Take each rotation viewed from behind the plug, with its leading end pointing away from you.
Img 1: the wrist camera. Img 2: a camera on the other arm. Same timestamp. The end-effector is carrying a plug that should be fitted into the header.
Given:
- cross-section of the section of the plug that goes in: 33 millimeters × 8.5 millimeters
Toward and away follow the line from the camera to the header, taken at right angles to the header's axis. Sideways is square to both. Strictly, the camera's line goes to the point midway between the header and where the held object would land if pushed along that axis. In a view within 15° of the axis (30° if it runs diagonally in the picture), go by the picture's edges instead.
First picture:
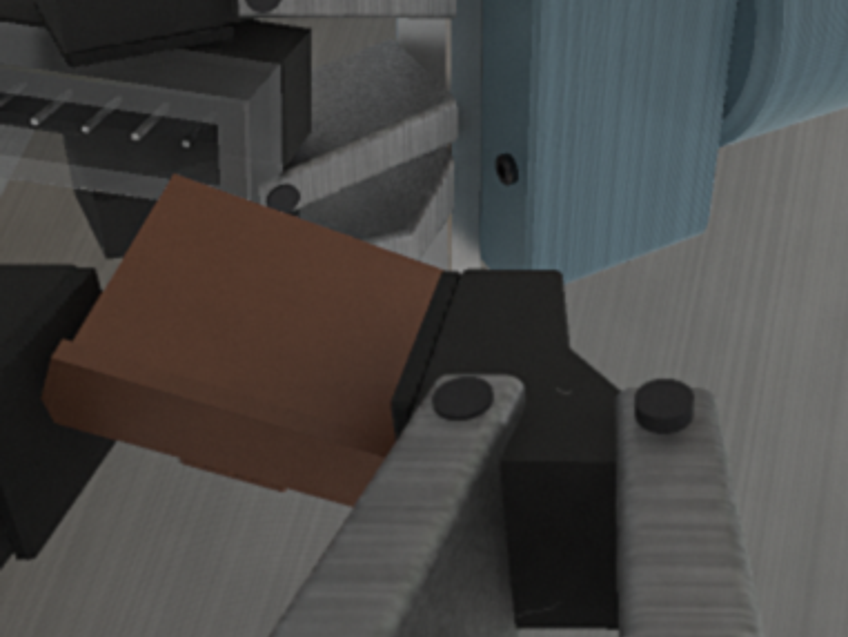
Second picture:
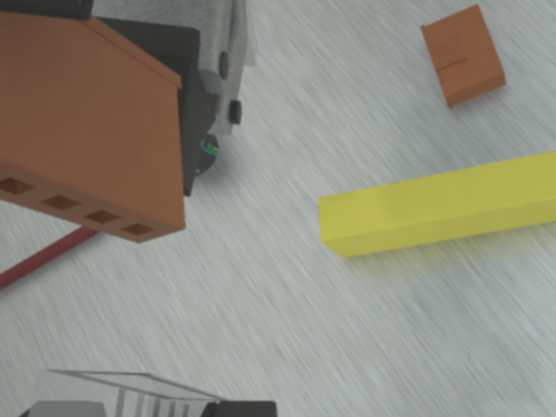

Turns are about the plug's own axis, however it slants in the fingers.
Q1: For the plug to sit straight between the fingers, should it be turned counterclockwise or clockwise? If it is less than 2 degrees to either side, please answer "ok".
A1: counterclockwise
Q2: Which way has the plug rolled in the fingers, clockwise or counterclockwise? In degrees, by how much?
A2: 27.4 degrees clockwise
